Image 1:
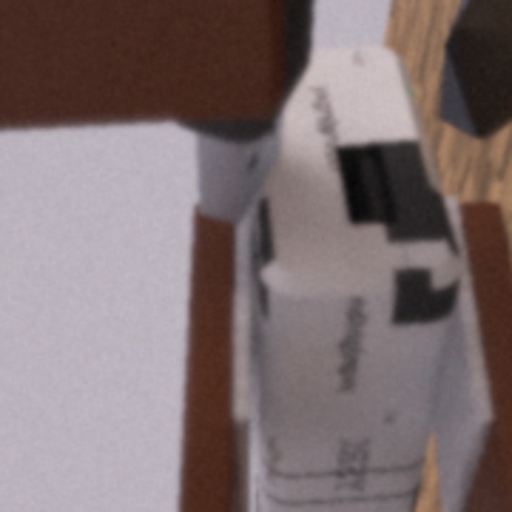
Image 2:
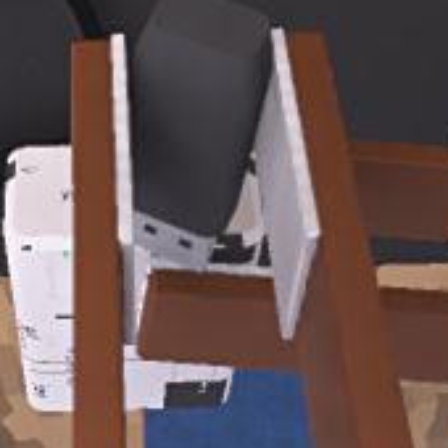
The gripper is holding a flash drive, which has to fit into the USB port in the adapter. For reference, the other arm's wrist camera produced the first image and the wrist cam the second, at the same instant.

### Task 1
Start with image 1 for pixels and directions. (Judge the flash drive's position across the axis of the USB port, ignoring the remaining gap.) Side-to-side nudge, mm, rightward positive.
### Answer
12.6 mm
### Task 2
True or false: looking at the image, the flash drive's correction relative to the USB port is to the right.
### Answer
True
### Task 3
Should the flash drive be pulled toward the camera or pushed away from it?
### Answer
pushed
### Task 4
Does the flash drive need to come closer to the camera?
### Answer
No.
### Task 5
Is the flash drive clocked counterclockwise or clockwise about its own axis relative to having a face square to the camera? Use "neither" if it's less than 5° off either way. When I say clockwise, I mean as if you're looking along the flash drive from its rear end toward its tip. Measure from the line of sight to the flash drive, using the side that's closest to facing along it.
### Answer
Clockwise
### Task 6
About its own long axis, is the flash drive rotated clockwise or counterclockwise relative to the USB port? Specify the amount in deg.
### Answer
Clockwise, 26°
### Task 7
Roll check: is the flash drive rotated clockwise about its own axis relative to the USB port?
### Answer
Yes
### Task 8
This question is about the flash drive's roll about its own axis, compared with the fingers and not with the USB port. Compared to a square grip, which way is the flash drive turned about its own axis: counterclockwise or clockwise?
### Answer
Clockwise
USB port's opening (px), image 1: (365, 182)
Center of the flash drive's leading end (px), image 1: (242, 181)
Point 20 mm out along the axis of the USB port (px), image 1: (380, 13)
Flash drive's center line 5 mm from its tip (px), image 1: (242, 144)
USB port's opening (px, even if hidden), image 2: (169, 178)
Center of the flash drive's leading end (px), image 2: (169, 246)
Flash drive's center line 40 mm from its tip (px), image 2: (204, 57)
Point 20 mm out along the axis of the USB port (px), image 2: (176, 93)
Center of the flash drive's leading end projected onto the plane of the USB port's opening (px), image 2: (169, 248)
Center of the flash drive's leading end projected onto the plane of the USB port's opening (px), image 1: (242, 184)
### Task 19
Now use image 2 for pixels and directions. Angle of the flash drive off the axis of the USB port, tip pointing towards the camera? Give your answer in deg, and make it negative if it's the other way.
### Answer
+1
